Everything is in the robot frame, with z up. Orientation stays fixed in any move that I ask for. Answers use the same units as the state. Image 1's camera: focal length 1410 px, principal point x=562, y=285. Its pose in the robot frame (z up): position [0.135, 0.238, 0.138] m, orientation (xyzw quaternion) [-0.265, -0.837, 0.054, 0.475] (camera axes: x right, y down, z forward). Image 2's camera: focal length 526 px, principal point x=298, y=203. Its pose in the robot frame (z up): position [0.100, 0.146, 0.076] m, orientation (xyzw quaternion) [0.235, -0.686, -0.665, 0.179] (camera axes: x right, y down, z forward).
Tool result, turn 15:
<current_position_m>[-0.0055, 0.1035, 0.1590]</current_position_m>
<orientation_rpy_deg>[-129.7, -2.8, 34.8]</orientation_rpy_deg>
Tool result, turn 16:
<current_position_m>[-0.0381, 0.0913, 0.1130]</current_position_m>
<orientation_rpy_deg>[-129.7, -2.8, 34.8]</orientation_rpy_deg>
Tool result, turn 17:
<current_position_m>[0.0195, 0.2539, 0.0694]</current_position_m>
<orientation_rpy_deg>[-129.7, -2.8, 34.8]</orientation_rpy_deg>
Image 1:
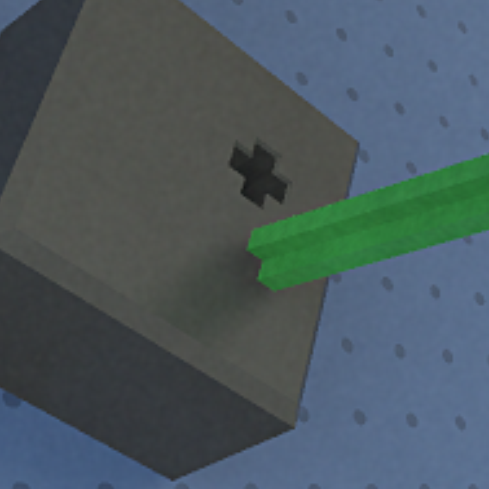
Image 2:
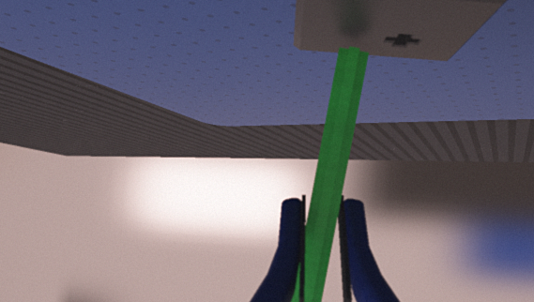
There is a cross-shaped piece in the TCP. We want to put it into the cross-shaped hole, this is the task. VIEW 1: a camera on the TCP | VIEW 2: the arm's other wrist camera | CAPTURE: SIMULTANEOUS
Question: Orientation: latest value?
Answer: [-129.7, -2.8, 34.8]

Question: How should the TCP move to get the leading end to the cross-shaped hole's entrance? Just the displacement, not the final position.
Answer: [-0.0081, -0.0085, -0.0024]

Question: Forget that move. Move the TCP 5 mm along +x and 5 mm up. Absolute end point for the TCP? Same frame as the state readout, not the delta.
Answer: [0.0245, 0.2539, 0.0744]

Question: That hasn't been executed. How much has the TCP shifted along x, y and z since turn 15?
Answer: [0.0250, 0.1504, -0.0896]
